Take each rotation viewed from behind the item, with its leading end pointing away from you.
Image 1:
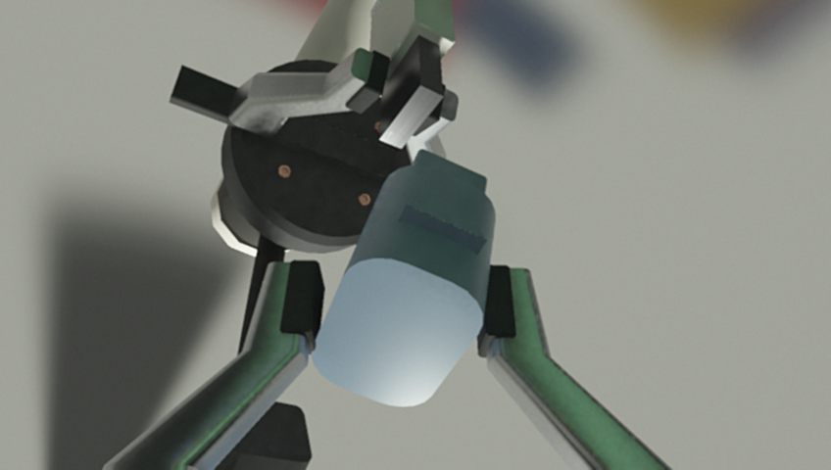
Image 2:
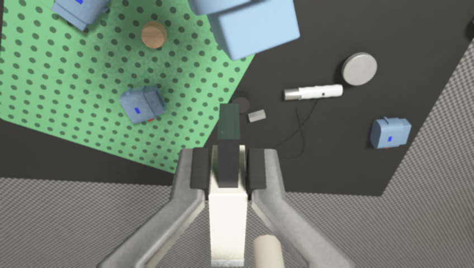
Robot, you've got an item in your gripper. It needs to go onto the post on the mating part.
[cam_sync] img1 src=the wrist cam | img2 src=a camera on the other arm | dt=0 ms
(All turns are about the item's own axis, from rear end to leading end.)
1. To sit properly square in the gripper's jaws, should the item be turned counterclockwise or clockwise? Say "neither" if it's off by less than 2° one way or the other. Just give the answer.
Counterclockwise
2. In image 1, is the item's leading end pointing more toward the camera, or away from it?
Away
